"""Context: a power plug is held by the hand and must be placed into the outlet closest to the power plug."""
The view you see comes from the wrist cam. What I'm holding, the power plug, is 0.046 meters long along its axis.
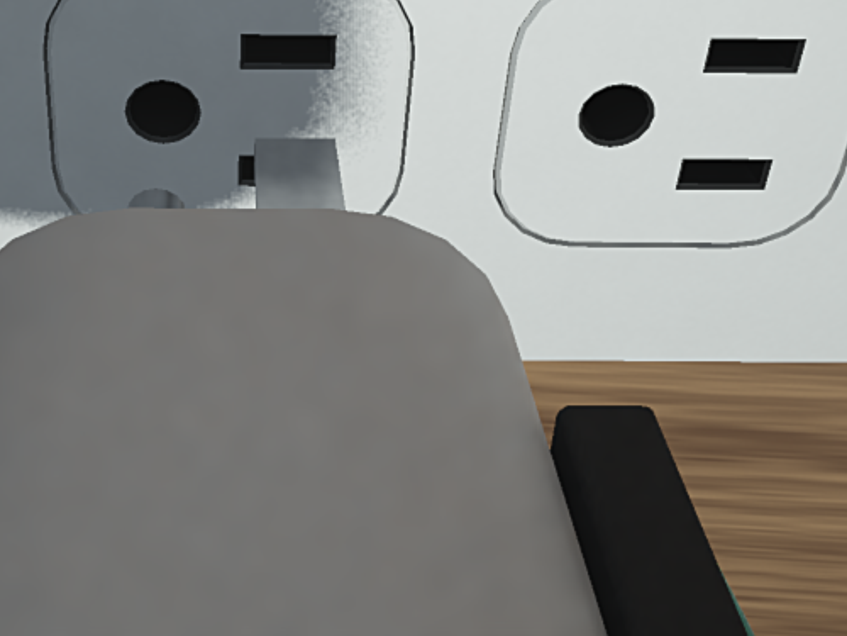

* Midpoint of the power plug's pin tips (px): [229, 208]
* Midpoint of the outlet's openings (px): [228, 112]
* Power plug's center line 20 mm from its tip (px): [228, 398]
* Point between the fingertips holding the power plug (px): [228, 481]
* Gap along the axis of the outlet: 11.7 mm
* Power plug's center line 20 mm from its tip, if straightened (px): [229, 402]
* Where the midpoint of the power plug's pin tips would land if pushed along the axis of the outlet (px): [229, 126]
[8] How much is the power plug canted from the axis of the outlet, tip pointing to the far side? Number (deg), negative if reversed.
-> 1
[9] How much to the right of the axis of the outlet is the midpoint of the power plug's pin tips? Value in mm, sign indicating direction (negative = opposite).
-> 0.1
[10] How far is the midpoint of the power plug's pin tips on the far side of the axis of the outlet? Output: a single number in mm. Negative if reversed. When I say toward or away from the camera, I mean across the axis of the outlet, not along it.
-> 1.5
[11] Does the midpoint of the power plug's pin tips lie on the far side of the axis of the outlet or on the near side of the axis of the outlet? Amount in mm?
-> 1.5 mm to the far side
